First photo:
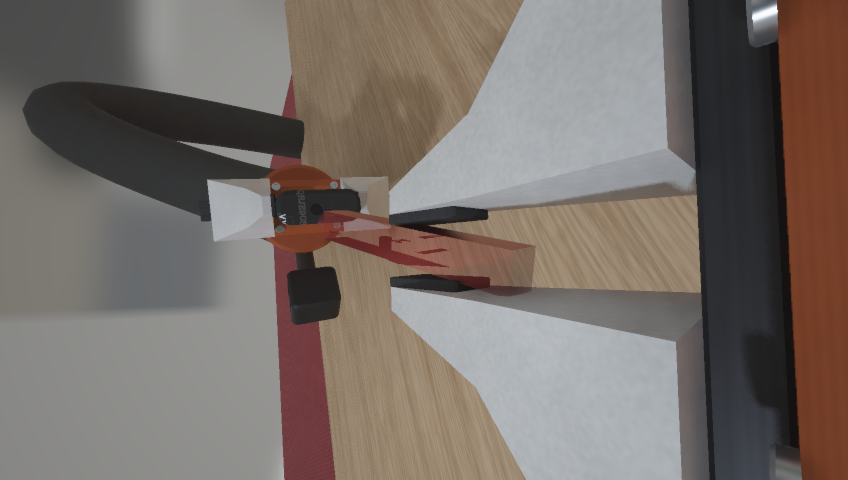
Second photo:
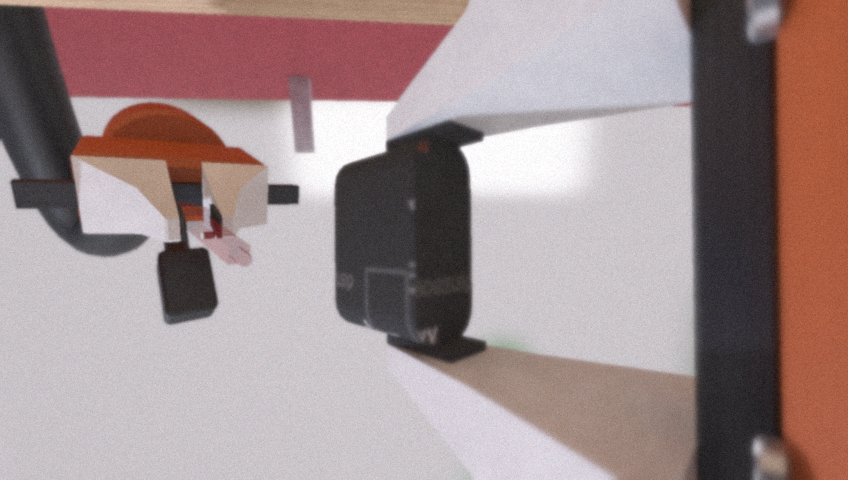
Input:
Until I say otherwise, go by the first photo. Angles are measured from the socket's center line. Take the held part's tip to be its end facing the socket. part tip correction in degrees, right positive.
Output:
20
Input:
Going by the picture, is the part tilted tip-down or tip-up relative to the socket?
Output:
tip-up
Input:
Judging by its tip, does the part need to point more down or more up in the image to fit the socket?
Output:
down
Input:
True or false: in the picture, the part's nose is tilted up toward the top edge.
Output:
True
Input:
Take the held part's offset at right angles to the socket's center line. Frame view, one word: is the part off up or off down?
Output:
down
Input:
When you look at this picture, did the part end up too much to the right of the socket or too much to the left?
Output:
left
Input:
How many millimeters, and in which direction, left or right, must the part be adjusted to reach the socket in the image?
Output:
3.8 mm, right
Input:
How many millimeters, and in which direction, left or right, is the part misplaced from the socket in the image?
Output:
3.8 mm, left
